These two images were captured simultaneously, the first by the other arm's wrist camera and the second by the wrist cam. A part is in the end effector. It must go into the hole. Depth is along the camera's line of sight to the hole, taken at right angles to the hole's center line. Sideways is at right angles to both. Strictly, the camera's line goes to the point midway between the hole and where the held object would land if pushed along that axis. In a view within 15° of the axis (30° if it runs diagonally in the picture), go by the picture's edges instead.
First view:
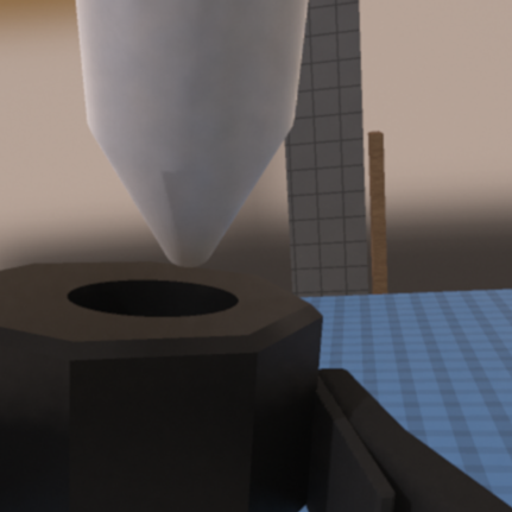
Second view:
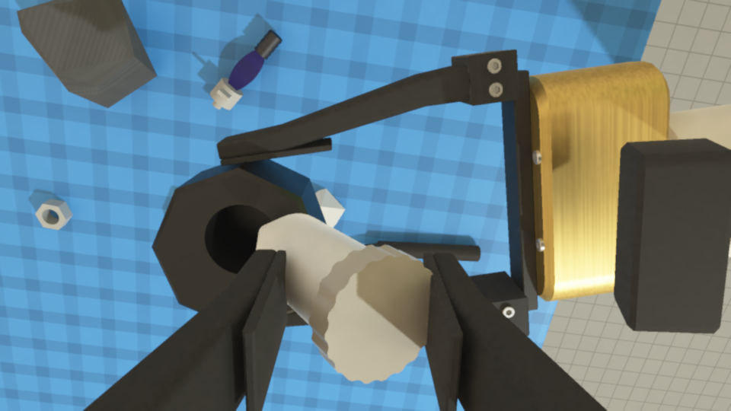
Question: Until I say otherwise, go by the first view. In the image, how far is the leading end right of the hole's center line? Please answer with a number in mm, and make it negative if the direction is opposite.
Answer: +4.8

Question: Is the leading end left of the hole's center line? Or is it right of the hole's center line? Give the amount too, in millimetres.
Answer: 4.8 mm right

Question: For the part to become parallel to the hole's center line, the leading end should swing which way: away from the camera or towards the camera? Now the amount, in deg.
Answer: 31° towards

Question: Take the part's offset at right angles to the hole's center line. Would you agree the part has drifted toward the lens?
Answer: Yes

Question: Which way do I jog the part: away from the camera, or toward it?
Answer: away
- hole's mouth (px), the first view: (152, 296)
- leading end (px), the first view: (188, 252)
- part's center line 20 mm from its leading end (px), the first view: (189, 119)
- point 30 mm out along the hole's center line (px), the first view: (158, 87)
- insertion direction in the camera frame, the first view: [-0.02, 0.97, 0.25]
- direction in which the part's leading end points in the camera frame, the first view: [0.03, 0.70, 0.71]
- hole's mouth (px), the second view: (241, 240)
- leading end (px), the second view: (267, 232)
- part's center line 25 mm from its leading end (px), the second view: (299, 256)
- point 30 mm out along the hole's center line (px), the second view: (218, 274)
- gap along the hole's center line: 8.5 mm
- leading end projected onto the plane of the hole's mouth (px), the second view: (271, 224)
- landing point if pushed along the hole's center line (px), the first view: (186, 314)

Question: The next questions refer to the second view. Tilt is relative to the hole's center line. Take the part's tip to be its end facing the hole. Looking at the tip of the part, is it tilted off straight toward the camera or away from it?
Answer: Away

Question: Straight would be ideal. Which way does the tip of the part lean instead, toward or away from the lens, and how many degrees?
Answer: Away from the lens, 18°
